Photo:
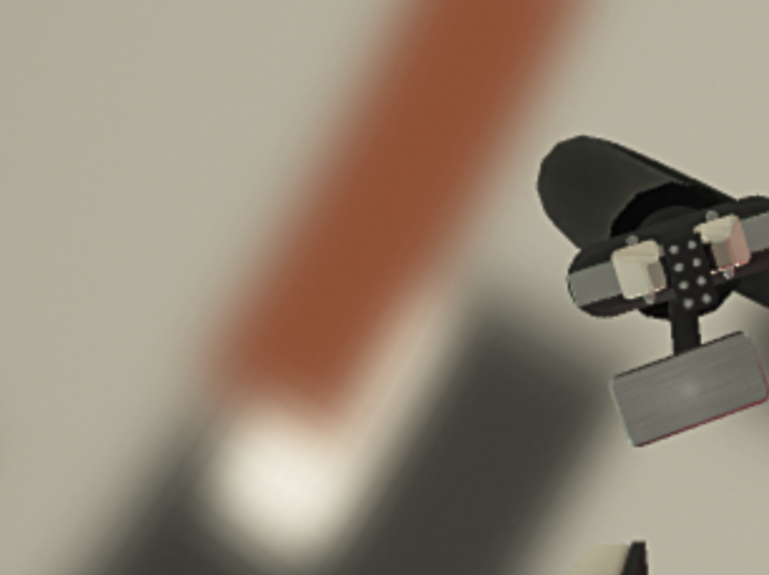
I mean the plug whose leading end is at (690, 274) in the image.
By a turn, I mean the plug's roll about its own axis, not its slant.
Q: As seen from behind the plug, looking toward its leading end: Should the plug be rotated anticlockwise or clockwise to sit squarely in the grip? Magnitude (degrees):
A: Clockwise, 2°
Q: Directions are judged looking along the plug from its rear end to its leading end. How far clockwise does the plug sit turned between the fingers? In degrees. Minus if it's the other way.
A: -2
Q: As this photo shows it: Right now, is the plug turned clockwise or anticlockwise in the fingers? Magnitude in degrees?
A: Clockwise, 2°
